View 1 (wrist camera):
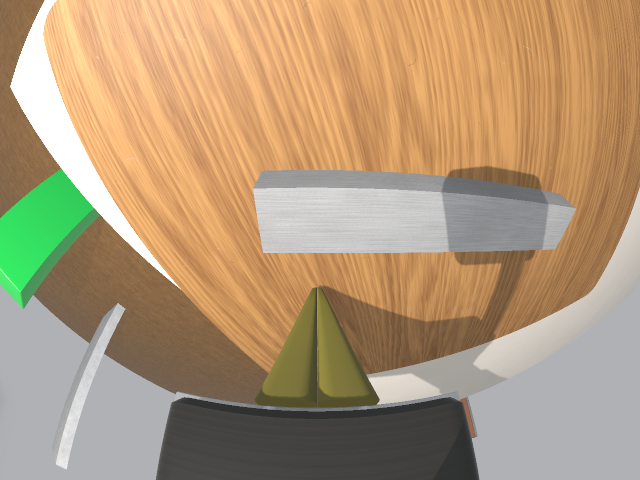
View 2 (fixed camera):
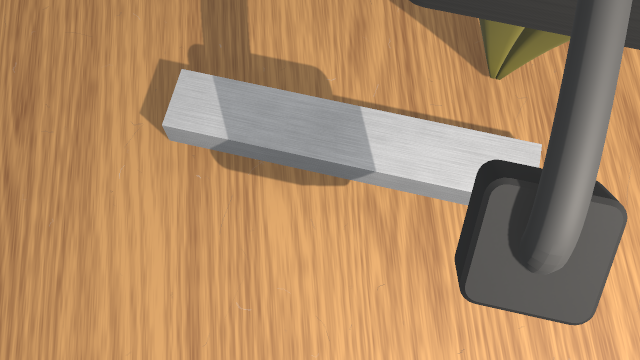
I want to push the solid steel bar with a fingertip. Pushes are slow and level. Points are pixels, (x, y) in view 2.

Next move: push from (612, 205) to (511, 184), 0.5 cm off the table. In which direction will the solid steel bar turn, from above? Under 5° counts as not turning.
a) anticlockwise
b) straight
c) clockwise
b
